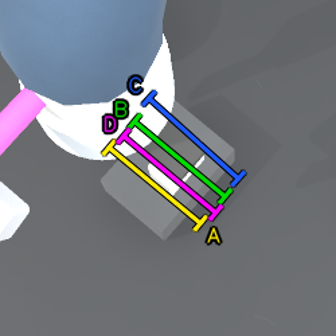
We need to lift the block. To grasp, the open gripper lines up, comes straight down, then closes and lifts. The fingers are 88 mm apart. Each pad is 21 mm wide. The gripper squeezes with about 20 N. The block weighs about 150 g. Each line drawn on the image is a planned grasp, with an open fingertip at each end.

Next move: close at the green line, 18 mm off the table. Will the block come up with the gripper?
Yes.
